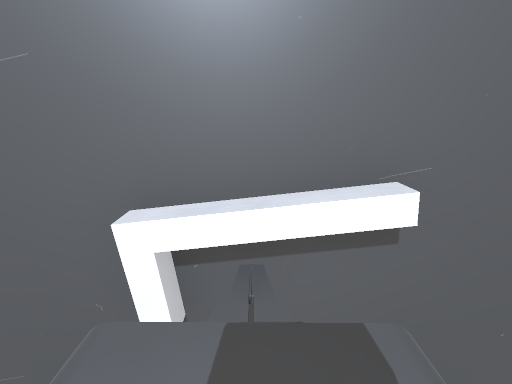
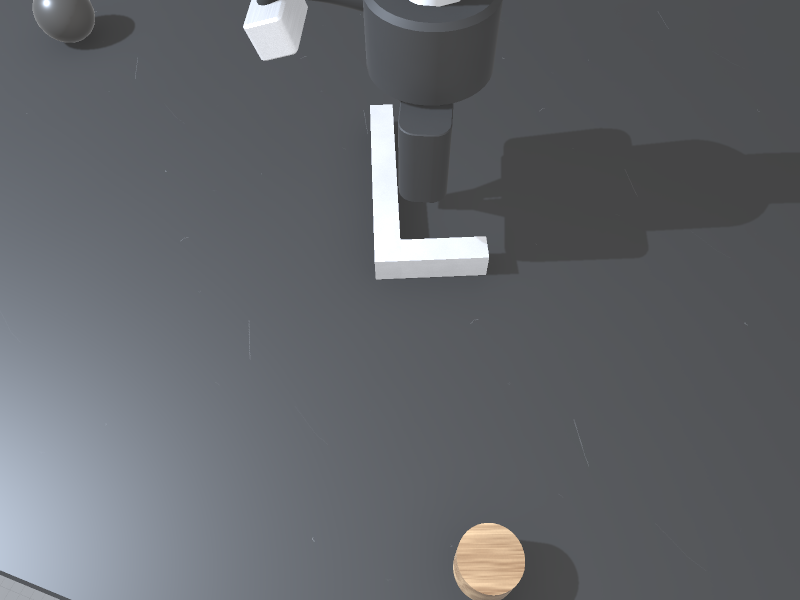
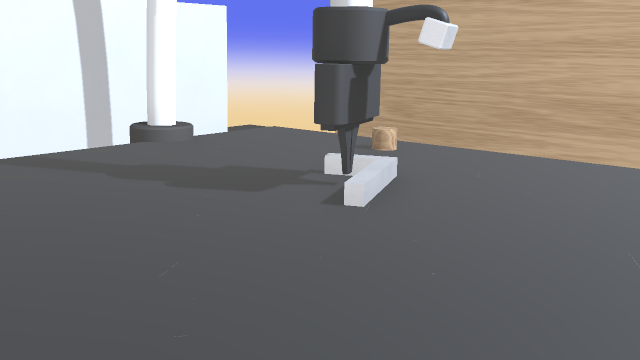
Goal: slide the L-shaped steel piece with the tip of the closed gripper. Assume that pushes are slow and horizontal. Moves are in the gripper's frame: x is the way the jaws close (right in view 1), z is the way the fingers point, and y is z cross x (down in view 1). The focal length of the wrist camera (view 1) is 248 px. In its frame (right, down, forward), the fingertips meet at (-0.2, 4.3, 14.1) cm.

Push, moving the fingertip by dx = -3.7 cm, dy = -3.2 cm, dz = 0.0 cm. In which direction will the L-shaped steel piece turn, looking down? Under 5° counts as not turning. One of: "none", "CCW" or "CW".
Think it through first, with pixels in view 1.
The push goes from (251, 267) to (182, 214).
In view 1, it goes mostly left.
The center of mass is at (232, 238).
The push's line passes below the center of mass.
Pushing left, below the center of mass, turns it clockwise.
Answer: CW
